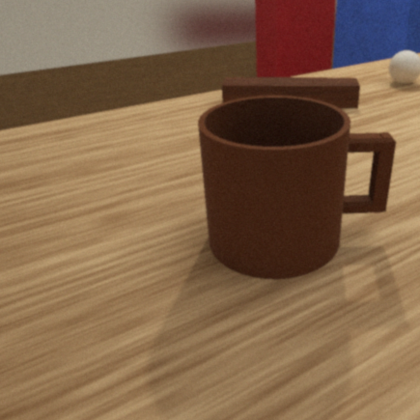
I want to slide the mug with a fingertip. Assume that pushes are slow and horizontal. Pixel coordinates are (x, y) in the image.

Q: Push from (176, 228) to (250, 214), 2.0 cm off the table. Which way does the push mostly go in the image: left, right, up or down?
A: right

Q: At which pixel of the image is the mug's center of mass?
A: (283, 191)

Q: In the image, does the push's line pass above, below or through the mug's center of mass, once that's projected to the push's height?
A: Through it

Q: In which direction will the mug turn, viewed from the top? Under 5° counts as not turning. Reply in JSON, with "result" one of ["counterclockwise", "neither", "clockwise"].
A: {"result": "neither"}
